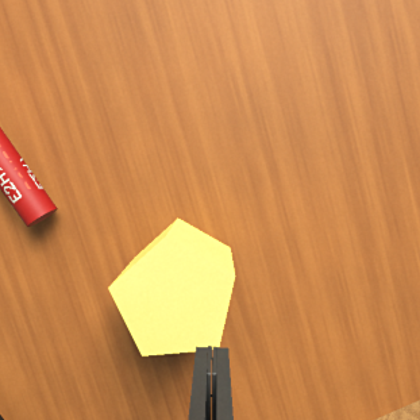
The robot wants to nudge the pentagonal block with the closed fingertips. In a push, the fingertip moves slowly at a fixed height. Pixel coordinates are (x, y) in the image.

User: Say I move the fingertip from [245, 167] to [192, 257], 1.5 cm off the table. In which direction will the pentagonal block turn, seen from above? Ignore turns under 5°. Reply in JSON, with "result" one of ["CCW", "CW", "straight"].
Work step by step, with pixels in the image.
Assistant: In the image, it goes mostly down.
The center of mass is at [179, 282]. Projected to the push's height, it's at [181, 277].
The push's line passes through the center of mass.
Pushing down, through the center of mass, slides it with almost no turn.
Answer: {"result": "straight"}
